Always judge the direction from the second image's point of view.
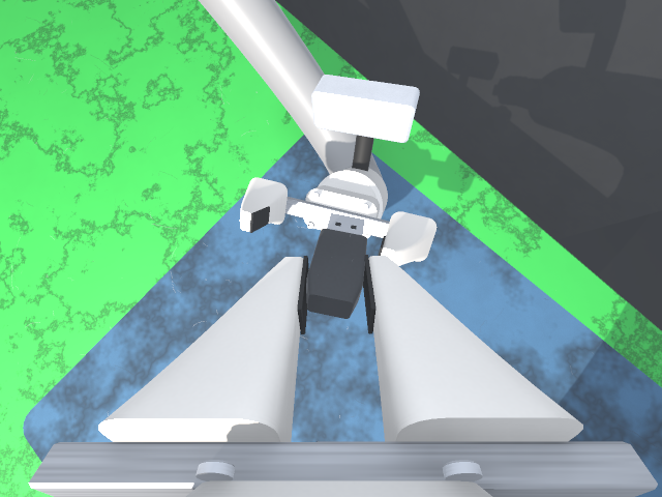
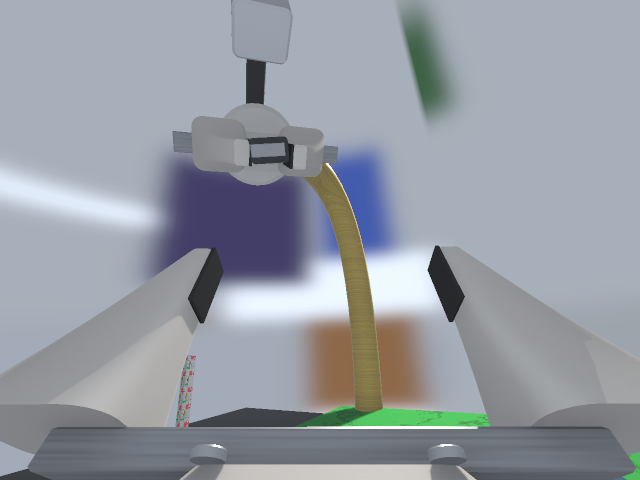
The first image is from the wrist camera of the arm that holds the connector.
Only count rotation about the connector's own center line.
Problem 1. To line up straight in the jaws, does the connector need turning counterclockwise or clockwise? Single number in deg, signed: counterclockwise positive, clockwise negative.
-8
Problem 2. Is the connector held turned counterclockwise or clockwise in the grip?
Counterclockwise
